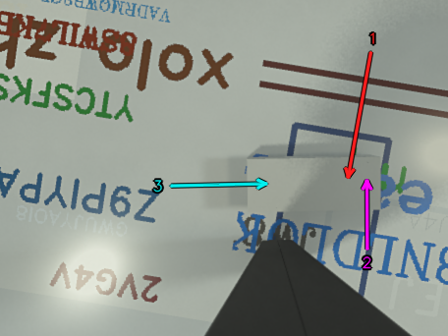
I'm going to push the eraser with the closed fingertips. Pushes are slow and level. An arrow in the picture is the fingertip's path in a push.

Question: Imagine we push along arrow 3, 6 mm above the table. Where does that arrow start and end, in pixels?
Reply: From (171, 185) to (265, 183)

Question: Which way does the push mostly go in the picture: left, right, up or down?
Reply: right

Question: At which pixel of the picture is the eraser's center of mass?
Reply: (311, 182)

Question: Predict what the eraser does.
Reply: It slides along with almost no turn.
